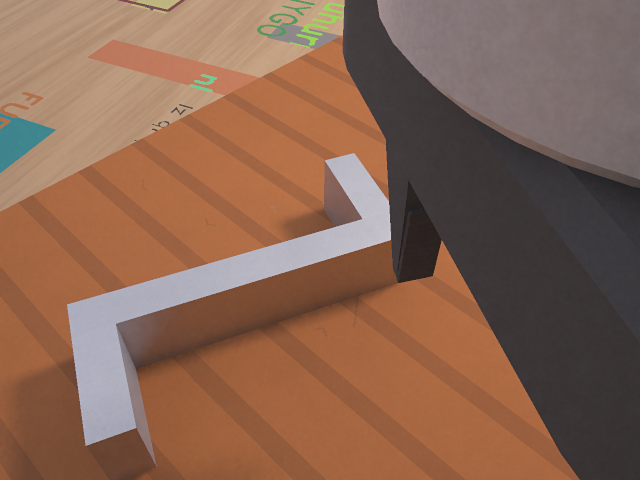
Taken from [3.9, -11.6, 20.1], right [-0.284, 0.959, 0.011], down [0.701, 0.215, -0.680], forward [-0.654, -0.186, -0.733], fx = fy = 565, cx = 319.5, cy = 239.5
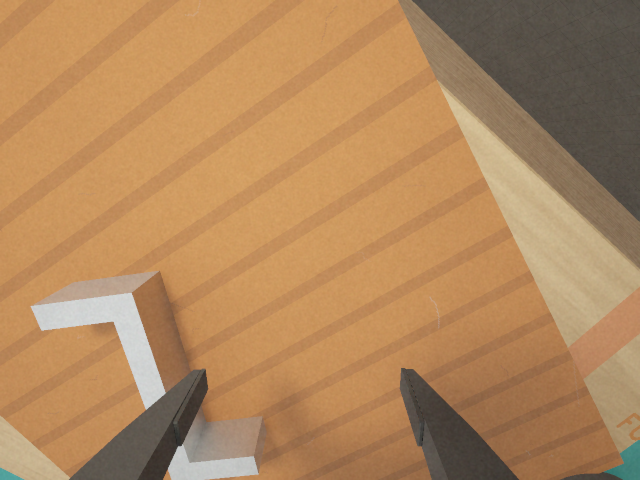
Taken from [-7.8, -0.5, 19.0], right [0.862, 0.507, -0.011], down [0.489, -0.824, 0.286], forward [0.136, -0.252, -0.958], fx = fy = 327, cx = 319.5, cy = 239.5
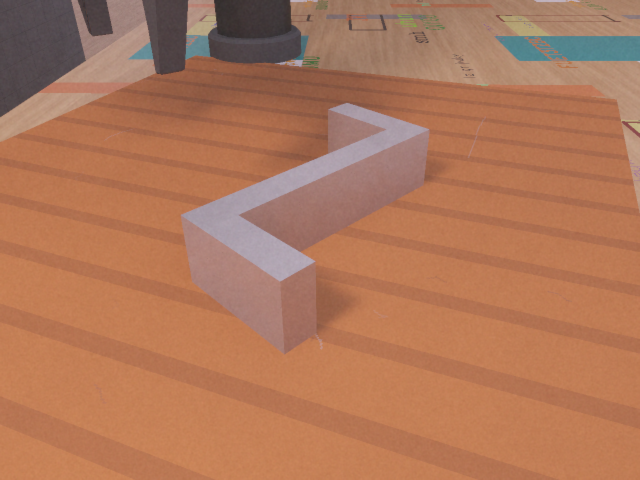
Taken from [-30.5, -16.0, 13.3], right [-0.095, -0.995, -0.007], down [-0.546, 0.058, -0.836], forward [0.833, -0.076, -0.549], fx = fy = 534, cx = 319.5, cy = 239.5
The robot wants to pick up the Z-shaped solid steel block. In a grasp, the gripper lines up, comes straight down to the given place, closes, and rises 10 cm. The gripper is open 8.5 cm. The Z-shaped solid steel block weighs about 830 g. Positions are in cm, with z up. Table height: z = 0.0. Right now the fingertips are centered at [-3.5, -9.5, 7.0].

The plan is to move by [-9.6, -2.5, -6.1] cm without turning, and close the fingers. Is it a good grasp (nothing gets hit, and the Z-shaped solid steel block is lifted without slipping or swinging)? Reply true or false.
false

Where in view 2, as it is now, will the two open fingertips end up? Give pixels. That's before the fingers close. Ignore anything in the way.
[78, 269] and [219, 268]

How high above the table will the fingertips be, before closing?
0.9 cm
